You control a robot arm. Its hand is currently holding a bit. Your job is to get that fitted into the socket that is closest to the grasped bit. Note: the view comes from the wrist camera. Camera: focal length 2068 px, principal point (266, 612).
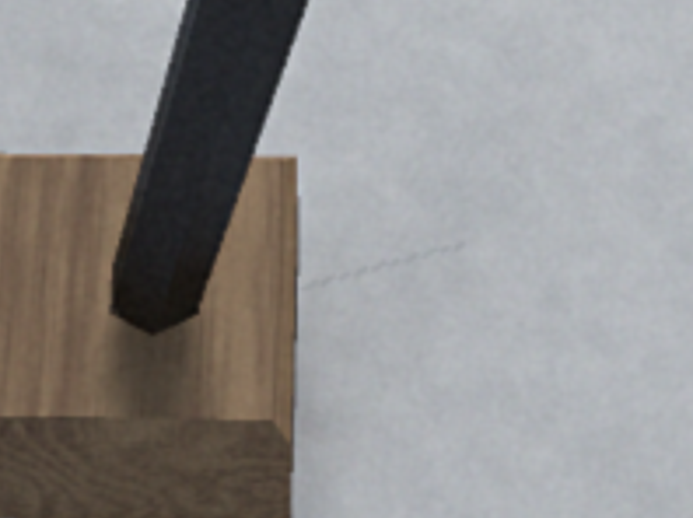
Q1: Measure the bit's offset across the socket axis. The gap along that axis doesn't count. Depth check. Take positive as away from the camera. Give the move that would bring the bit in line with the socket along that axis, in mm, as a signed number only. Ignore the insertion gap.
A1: +1
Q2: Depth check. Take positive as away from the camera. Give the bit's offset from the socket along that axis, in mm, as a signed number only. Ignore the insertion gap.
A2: -1
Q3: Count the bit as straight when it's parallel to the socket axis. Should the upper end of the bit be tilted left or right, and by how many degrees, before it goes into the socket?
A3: Left, 14.0 degrees
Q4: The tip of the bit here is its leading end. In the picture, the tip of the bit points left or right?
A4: left
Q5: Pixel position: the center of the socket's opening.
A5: (155, 291)
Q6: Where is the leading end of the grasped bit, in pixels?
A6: (153, 293)
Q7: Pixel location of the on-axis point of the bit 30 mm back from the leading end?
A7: (219, 85)
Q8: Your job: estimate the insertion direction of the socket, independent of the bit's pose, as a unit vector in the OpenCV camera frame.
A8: [0.02, 0.41, 0.91]
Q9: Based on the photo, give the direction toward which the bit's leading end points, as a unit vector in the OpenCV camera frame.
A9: [-0.22, 0.41, 0.88]
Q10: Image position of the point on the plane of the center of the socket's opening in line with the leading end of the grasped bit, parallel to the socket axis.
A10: (154, 305)
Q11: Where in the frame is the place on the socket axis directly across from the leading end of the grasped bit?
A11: (153, 279)
